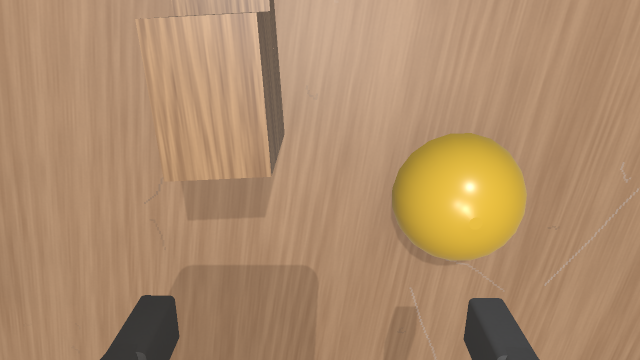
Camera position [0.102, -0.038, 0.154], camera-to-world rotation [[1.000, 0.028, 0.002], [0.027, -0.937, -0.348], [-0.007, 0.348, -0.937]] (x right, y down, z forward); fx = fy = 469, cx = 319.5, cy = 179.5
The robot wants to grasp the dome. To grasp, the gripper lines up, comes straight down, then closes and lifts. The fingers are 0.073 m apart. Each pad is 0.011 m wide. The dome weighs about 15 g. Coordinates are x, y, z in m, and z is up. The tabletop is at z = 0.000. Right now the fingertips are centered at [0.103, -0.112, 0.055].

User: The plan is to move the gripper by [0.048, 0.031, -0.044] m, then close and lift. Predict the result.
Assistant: It slips out of the fingers as they lift.
